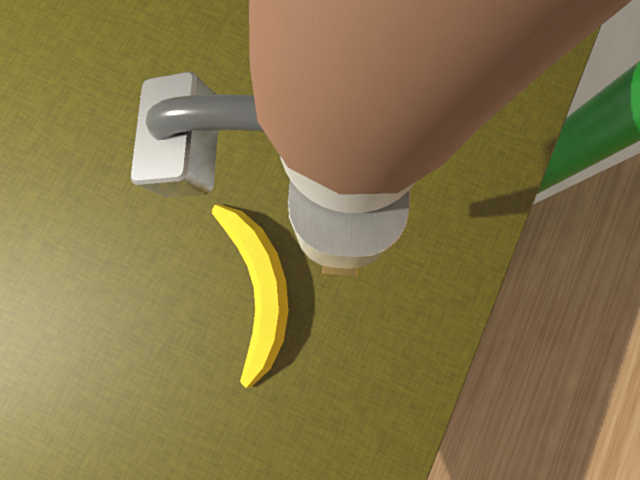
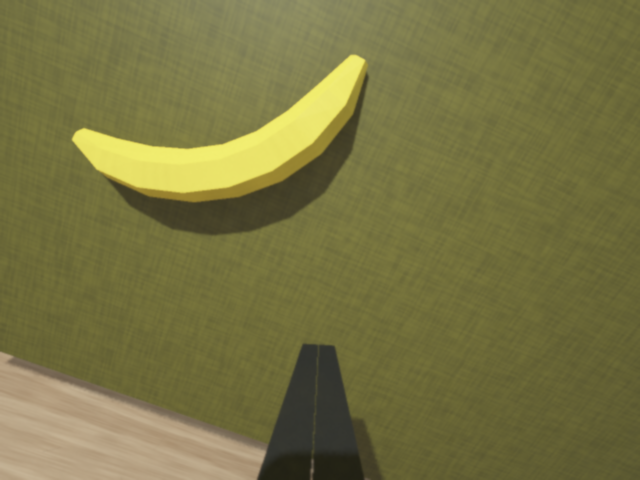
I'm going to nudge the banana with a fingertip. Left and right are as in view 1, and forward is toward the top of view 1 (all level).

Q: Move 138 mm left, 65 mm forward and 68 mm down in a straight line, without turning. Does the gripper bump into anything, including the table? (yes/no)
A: no
